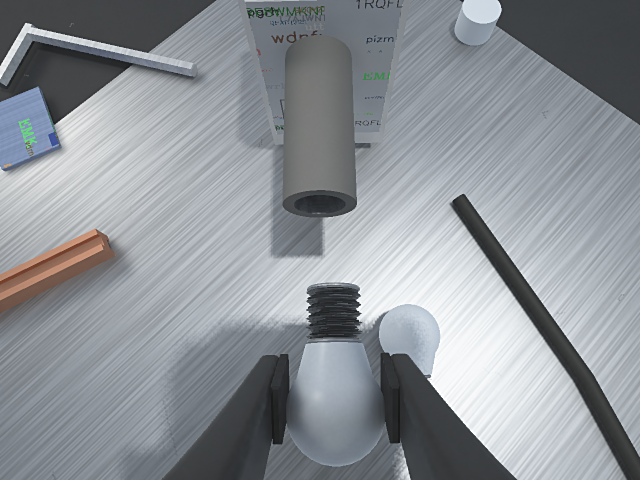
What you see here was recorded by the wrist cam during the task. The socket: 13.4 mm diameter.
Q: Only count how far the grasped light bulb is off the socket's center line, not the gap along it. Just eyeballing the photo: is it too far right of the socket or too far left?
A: It's too far right.
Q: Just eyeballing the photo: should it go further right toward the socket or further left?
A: It should go further left.
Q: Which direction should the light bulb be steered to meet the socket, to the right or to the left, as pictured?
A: It should be steered to the left.
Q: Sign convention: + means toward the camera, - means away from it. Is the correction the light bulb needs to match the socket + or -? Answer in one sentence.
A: The correction is -.
